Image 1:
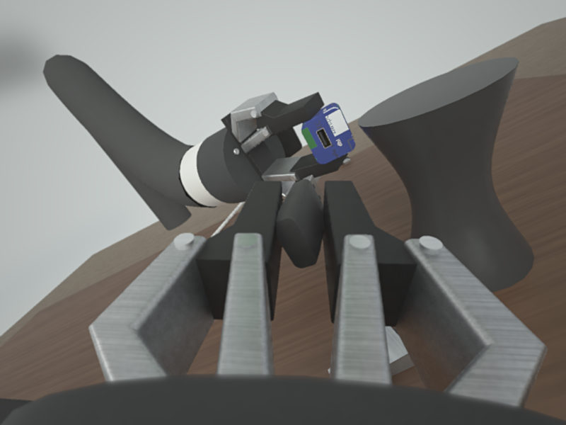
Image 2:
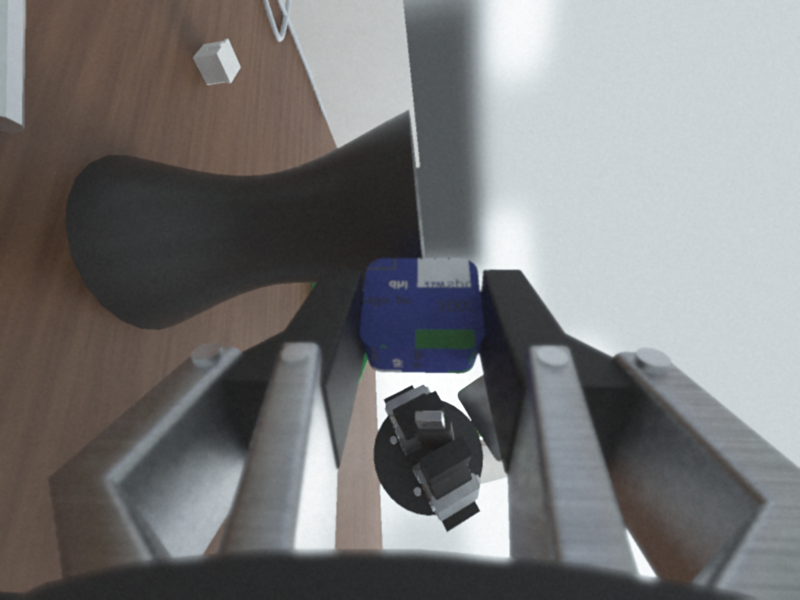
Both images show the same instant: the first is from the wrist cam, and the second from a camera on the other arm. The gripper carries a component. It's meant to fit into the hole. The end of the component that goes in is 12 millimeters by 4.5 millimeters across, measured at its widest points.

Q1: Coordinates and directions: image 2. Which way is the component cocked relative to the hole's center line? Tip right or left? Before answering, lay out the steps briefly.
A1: Tip at (428, 415)
30 mm back along its center line: (435, 435)
If it were straight, that would be at (427, 431)
The difference has a component of 8.2 px right
At about 1.96 px/mm, that's 8.2 / 1.96 = 4.2 mm
Its back end leans asin(4.2 / 30) = 8° that way, so its tip points left
Answer: left

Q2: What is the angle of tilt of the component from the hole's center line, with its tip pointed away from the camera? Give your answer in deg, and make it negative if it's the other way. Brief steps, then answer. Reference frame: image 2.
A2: Tip at (428, 415)
30 mm back along its center line: (435, 435)
If it were straight, that would be at (427, 431)
The difference has a component of 3.2 px toward the camera
At about 2.03 px/mm, that's 3.2 / 2.03 = 1.6 mm
Its back end leans asin(1.6 / 30) = 3° that way, so its tip points away from the camera
Answer: 3

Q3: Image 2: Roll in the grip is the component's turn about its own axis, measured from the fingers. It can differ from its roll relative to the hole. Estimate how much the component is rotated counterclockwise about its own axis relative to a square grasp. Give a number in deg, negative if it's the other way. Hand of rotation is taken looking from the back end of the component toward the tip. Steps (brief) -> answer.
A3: Across its tip, its midline runs from (415, 416) to (442, 415)
Square in the fingers, that would run from (416, 422) to (440, 409)
So it's rolled about 28° counterclockwise
Answer: 28

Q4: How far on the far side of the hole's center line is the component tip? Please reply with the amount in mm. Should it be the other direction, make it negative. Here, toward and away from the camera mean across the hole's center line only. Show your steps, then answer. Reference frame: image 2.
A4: Image 2: tip at (428, 415), hole at (425, 337)
Image 1: tip at (313, 188), hole at (324, 138)
Let g be the gap along the axis, d the offset away from image 2's camera, and s the offset to the right in image 2
s ≈ 2.3 mm
In image 2 it looks 34.6 mm out along the axis: 0.45 g - 0.89 d + 0.02 s = 34.6
In image 1 it looks -5.3 mm across the axis (right is positive): 0.9 d - 0.44 s = -5.3
Solving: g = 67.4 mm, d = -4.8 mm
Answer: -4.8
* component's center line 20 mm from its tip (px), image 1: (306, 209)
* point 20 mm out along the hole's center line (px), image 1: (324, 149)
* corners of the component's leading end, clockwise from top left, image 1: (303, 178), (312, 174), (324, 198), (315, 201)
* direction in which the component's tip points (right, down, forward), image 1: [0.24, -0.47, 0.85]
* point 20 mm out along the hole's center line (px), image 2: (424, 364)
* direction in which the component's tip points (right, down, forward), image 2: [-0.18, -0.58, -0.79]
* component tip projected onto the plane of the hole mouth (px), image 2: (432, 353)
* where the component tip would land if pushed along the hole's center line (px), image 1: (315, 139)
